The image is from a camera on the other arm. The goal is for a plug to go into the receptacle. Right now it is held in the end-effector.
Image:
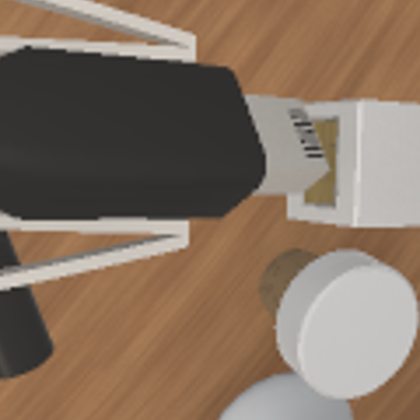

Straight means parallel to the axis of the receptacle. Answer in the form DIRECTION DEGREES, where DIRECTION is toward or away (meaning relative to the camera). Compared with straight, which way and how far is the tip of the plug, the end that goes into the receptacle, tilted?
away 7
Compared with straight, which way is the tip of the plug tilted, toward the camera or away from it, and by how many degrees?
Away from the camera, 7°
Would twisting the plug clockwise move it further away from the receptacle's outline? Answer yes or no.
No
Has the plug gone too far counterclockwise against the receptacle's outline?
Yes
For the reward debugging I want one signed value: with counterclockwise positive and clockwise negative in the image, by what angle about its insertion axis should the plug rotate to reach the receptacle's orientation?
-32°
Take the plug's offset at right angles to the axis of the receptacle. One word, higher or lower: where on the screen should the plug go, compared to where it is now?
lower
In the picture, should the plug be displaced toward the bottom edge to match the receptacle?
Yes
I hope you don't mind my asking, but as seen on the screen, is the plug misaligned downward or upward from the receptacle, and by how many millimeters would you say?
Upward, 2.1 mm
